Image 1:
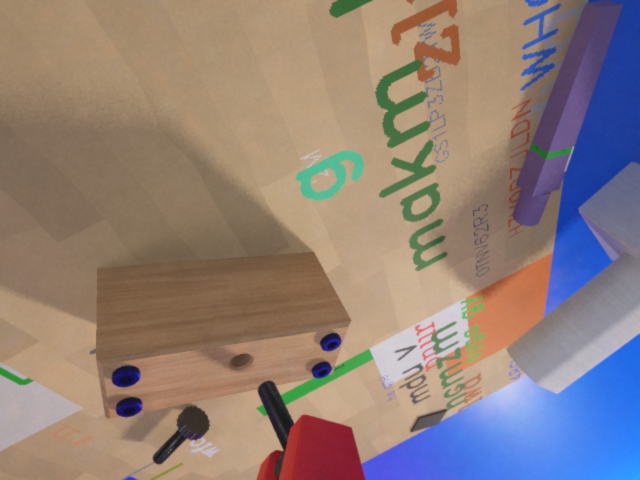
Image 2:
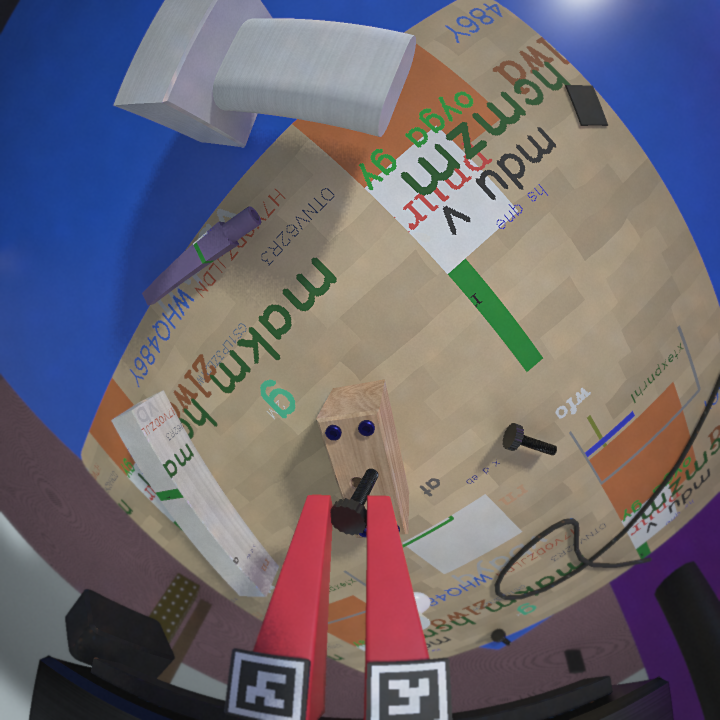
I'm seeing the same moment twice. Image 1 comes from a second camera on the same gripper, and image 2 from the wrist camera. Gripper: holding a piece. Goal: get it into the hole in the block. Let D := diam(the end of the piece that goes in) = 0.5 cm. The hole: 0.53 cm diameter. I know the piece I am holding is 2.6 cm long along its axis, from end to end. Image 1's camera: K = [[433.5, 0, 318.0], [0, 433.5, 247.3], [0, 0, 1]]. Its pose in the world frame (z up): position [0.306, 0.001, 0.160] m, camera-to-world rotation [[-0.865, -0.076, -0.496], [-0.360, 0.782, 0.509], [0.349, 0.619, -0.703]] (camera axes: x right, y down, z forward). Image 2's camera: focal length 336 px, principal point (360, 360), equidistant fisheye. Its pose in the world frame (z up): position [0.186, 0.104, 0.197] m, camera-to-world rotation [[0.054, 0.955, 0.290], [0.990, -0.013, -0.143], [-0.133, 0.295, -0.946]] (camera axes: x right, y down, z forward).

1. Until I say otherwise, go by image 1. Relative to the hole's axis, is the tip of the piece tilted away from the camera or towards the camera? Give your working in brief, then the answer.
Tip at (266, 387)
10 mm back along its center line: (279, 416)
If it were straight, that would be at (276, 422)
The difference has a component of 3.2 px towards the camera
At about 1.99 px/mm, that's 3.2 / 1.99 = 1.6 mm
Its tail end leans asin(1.6 / 10) = 9° that way, so its tip points away from the camera
So: away
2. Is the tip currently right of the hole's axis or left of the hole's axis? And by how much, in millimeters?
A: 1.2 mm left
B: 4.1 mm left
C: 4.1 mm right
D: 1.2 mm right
C
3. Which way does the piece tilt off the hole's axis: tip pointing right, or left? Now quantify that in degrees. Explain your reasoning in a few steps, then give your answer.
Tip at (266, 387)
10 mm back along its center line: (279, 416)
If it were straight, that would be at (276, 422)
The difference has a component of 4.2 px right
At about 4.22 px/mm, that's 4.2 / 4.22 = 1.0 mm
Its tail end leans asin(1.0 / 10) = 6° that way, so its tip points left
So: 6° left
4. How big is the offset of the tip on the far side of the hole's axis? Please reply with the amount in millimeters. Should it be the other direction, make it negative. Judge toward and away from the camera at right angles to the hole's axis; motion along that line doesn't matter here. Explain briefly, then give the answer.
Image 1: tip at (266, 387), hole at (241, 361)
Image 2: tip at (372, 473), hole at (357, 483)
Let g be the gap along the axis, d the offset away from image 1's camera, and s the offset to the right in image 1
s ≈ 4.1 mm
In image 1 it looks 8.2 mm out along the axis: 0.82 g + 0.57 d - 0.01 s = 8.2
In image 2 it looks -4.6 mm out along the axis: 0.63 g - 0.49 d - 0.6 s = -4.6
Solving: g = 3.7 mm, d = 9.1 mm
So: +9.1
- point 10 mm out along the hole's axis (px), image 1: (250, 396)
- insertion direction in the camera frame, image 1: [-0.35, -0.62, 0.70]
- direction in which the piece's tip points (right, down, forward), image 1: [-0.43, -0.46, 0.78]
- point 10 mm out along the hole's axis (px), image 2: (353, 500)
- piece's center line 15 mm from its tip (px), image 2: (358, 499)
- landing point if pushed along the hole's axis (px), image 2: (373, 467)
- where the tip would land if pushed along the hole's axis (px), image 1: (262, 375)
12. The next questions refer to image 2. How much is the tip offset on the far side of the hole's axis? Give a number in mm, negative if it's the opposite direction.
-8.8
